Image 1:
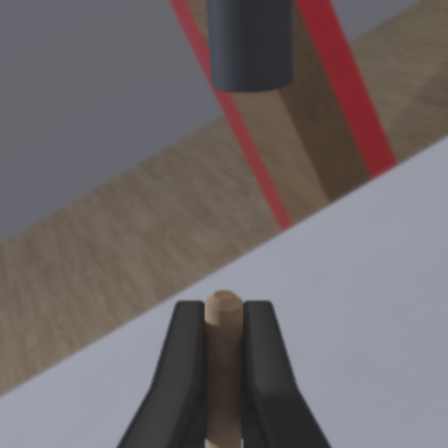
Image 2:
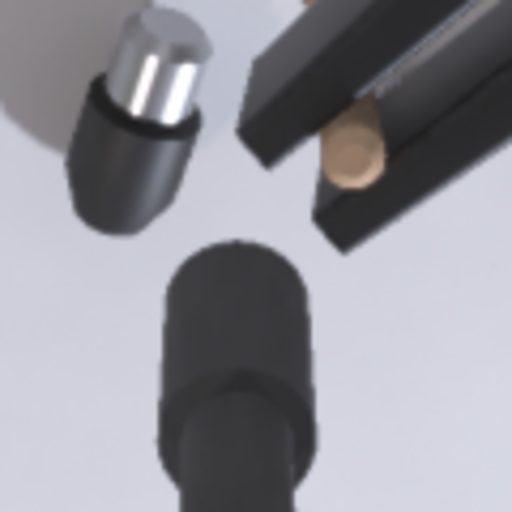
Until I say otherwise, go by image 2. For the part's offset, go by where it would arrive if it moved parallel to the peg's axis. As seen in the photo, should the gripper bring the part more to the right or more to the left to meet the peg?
It should bring it more to the right.

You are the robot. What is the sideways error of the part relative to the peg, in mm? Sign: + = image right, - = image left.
-10.5 mm

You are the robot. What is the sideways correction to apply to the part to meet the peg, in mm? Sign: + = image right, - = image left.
+10.5 mm

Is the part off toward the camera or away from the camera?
away from the camera

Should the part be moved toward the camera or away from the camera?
toward the camera

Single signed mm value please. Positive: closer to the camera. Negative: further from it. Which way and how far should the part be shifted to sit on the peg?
2.8

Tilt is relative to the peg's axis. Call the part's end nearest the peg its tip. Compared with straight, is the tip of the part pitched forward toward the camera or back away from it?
The tip is pitched forward toward the camera.

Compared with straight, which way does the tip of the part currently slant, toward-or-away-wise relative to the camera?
Toward the camera
